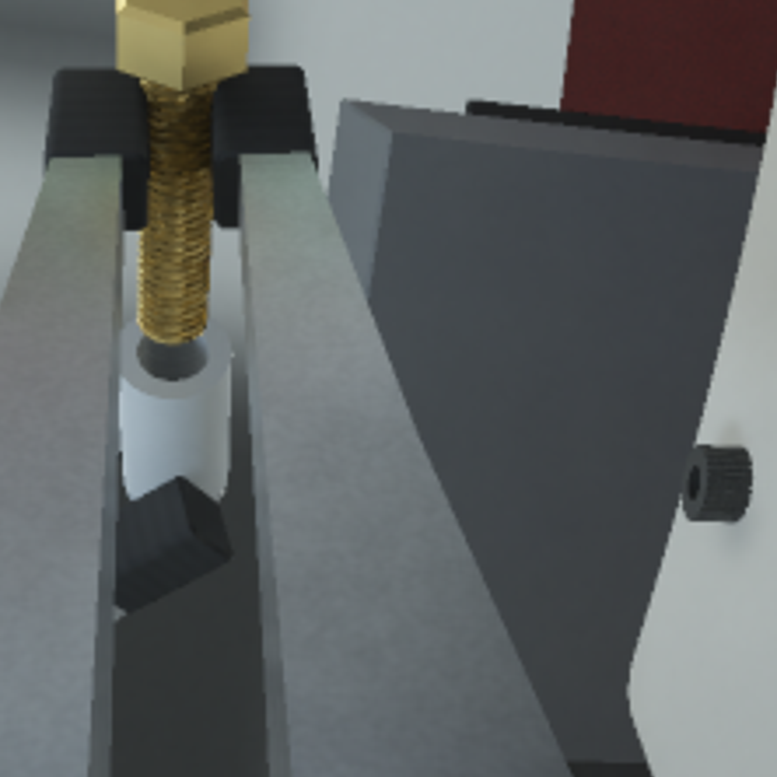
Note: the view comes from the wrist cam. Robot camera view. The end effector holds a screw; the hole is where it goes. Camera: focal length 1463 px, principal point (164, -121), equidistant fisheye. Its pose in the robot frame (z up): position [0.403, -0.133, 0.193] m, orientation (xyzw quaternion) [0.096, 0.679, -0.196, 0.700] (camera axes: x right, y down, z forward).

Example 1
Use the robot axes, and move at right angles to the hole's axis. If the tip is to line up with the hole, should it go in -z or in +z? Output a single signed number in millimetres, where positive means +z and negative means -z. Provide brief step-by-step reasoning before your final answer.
Move right ≈ 0.0 mm, along [-0.01, -0.16, -0.99]
Move away from the camera ≈ 0.0 mm, along [0.51, -0.85, 0.14]
z: 0.0 × -0.99 + 0.0 × 0.14 = 0.0 mm
Final answer: 0.0
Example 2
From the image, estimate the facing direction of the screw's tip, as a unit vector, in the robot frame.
[0.76, 0.65, -0.07]
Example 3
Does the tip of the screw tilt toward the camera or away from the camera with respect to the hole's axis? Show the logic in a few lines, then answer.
Tip at (172, 322)
30 mm back along its center line: (179, 101)
If it were straight, that would be at (168, 135)
The difference has a component of 36.9 px away from the camera
At about 7.08 px/mm, that's 36.9 / 7.08 = 5.2 mm
Its rear end leans asin(5.2 / 30) = 10° that way, so its tip points toward the camera
Final answer: toward
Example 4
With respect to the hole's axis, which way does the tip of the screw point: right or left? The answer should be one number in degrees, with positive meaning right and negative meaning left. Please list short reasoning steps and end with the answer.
Tip at (172, 322)
30 mm back along its center line: (179, 101)
If it were straight, that would be at (168, 135)
The difference has a component of 11.9 px right
At about 10.13 px/mm, that's 11.9 / 10.13 = 1.2 mm
Its rear end leans asin(1.2 / 30) = 2° that way, so its tip points left
Final answer: -2
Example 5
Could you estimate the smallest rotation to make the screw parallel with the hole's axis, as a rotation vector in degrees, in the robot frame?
[-1, 0, -10]
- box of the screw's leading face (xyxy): [138, 300, 206, 345]
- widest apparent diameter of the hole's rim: 72 px
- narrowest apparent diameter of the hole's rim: 57 px
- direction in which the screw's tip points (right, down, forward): [-0.02, 0.90, 0.43]
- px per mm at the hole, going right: 8.8
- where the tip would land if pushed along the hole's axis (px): (173, 351)
